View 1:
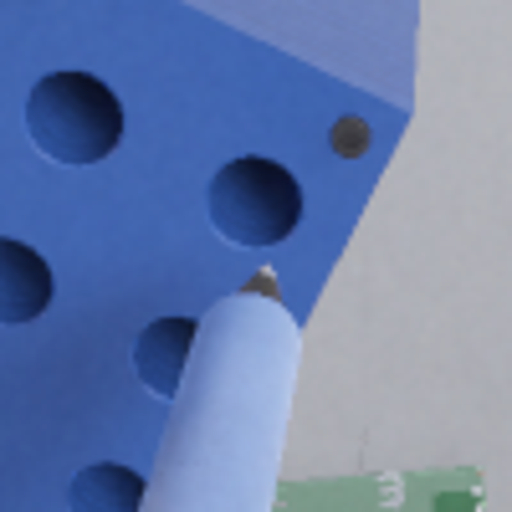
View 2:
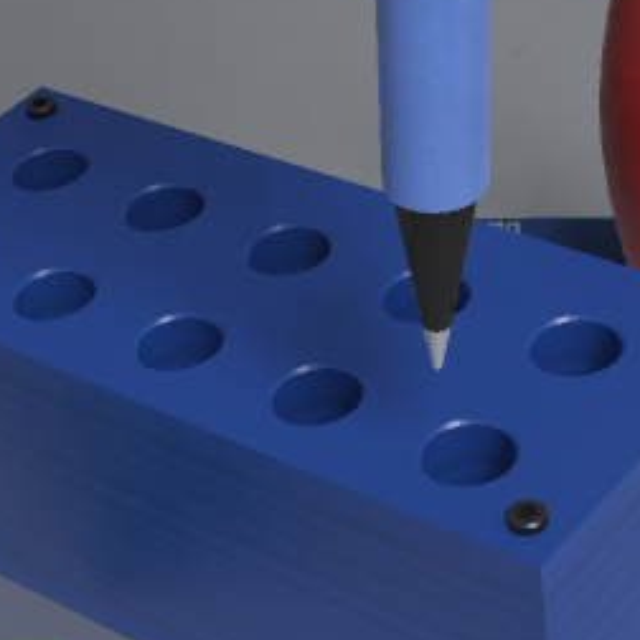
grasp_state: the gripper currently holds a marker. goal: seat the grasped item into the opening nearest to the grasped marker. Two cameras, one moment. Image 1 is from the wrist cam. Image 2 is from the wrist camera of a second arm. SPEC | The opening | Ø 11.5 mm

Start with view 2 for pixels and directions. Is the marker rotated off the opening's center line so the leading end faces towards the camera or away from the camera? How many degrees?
1° away
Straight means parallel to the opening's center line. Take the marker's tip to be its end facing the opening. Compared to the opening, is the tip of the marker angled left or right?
Left.
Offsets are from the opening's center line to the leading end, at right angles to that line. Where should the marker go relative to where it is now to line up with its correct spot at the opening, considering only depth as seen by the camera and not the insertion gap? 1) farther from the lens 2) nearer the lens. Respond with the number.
1
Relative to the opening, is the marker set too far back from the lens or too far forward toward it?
Too far forward toward the lens, 2 mm.
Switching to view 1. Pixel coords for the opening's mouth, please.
(253, 204)
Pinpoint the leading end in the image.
(267, 269)
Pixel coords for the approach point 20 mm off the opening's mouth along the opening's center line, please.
(238, 272)
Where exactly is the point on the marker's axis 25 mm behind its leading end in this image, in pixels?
(247, 347)
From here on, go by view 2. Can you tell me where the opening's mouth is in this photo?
(468, 452)
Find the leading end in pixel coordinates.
(437, 366)
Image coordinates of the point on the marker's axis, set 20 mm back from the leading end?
(435, 215)
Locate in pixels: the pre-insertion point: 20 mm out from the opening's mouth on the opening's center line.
(452, 314)
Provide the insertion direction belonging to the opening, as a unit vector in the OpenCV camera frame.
[0.14, 0.69, 0.71]
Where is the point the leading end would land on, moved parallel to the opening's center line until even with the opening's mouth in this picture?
(449, 466)
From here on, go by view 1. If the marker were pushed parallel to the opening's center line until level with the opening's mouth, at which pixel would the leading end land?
(277, 218)
